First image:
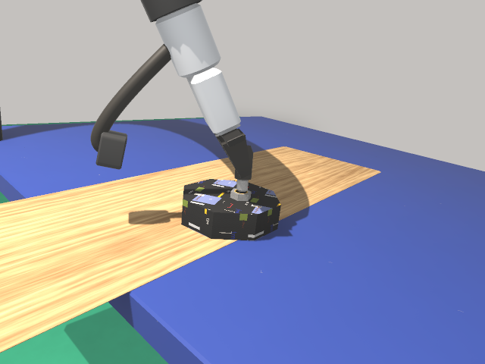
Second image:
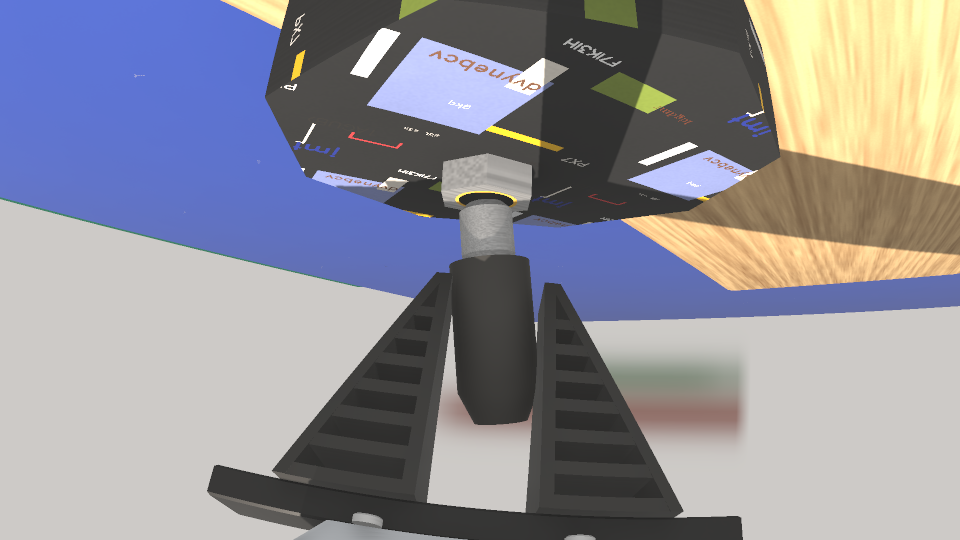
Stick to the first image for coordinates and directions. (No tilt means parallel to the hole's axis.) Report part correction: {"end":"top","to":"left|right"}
{"end":"top","to":"right"}
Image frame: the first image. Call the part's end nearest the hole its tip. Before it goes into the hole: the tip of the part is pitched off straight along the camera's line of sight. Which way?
Toward the lens
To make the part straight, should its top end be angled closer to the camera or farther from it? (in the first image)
It should be angled closer to the camera.
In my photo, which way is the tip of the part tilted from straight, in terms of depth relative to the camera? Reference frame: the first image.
Toward the camera
